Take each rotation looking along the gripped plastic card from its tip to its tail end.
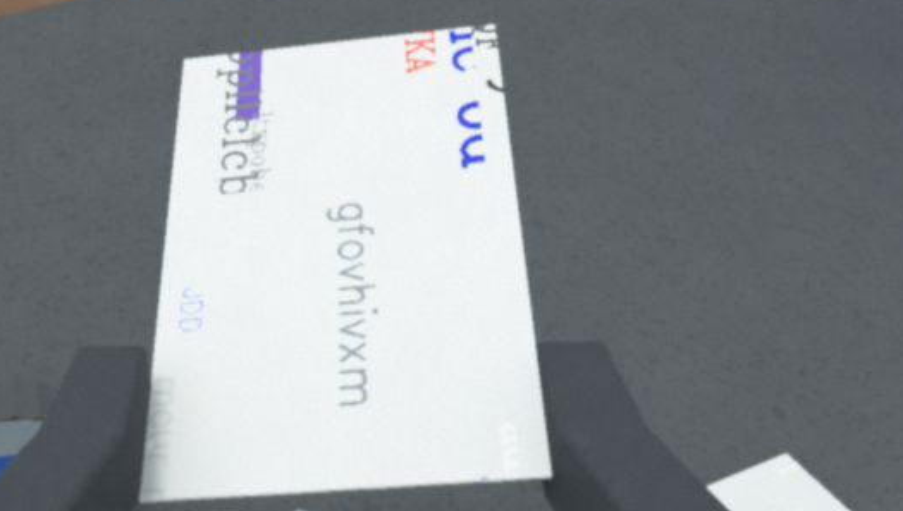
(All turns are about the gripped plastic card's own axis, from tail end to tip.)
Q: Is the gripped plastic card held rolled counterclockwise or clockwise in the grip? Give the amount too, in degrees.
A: 7° clockwise

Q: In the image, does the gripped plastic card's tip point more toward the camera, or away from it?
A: Away

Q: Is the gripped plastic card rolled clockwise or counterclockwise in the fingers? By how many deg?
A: 7° clockwise
